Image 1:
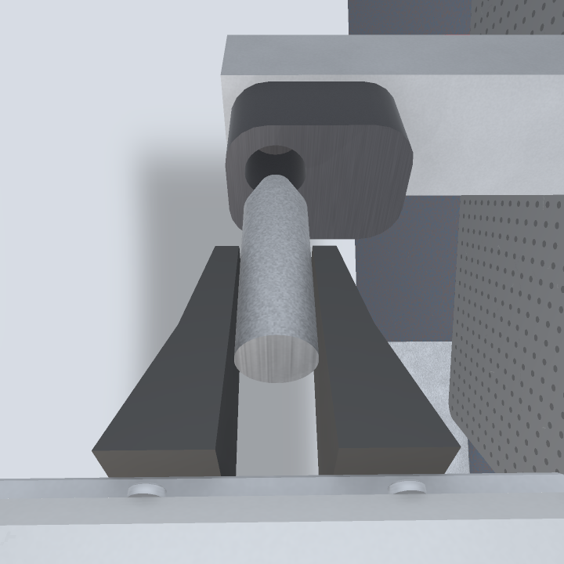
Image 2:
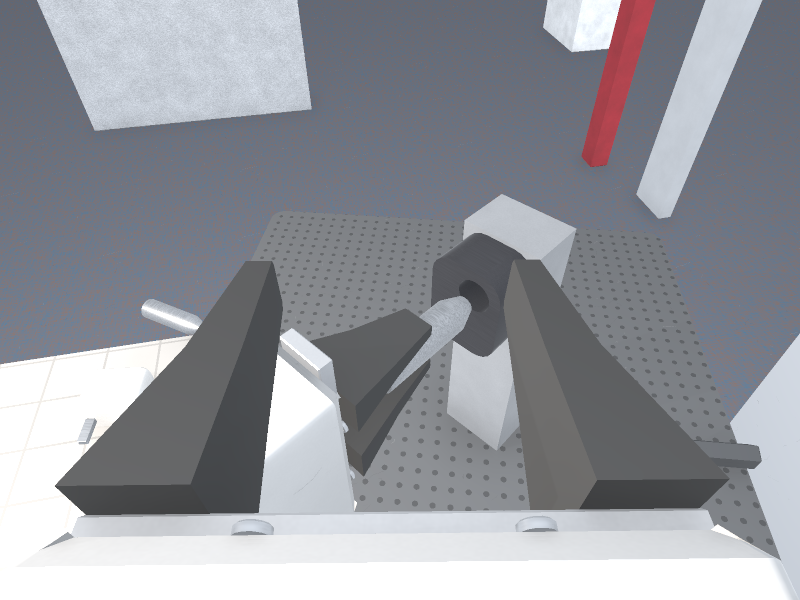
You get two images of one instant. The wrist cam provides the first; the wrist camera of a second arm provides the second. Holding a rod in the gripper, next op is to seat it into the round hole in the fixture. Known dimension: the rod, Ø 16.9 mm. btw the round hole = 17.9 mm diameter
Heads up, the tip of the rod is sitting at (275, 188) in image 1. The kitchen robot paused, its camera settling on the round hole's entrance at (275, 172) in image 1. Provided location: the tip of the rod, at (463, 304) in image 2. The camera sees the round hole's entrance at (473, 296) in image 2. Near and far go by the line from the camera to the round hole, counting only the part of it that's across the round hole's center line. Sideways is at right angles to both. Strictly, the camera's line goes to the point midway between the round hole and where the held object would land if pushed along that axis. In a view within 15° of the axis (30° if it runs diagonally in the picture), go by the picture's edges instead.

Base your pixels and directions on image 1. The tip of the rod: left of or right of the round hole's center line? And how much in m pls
0.0000 m

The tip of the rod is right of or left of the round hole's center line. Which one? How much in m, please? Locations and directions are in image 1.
0.0000 m
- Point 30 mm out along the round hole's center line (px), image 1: (276, 242)
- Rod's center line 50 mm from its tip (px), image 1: (276, 331)
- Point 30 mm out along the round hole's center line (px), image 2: (432, 330)
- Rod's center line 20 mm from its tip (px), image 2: (435, 327)
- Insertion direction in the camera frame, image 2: [0.69, -0.52, 0.51]
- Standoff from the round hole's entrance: 0.0075 m
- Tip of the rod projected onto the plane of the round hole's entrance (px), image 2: (473, 296)
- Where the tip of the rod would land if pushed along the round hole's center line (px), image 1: (275, 172)
